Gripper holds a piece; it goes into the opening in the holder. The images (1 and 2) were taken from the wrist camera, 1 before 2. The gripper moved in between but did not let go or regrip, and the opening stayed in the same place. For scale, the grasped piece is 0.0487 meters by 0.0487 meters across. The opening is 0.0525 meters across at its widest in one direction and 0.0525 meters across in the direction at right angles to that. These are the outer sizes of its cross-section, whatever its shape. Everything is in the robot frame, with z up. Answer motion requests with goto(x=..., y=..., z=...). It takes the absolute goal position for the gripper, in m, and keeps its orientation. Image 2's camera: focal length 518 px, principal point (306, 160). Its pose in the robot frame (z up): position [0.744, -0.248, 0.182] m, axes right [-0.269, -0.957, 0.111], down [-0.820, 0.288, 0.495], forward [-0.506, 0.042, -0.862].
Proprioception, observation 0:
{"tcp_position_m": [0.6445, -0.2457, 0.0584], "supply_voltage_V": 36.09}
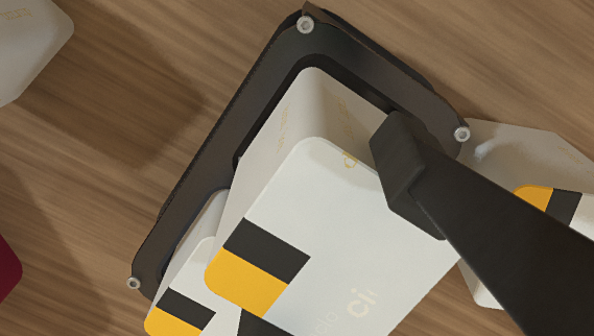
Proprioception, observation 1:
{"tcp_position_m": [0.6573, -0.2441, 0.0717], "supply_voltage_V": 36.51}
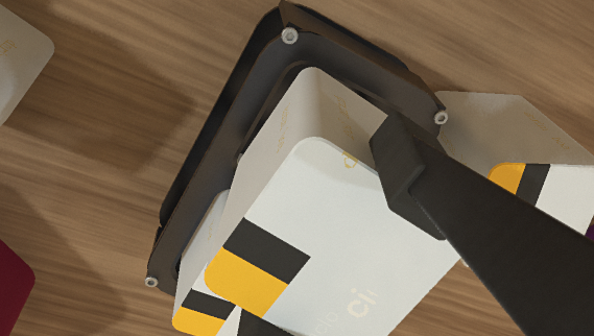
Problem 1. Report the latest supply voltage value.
36.51 V
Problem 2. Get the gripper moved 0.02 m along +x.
goto(x=0.6773, y=-0.2441, z=0.0717)
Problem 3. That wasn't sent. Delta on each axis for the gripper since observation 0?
[0.0128, 0.0016, 0.0133]
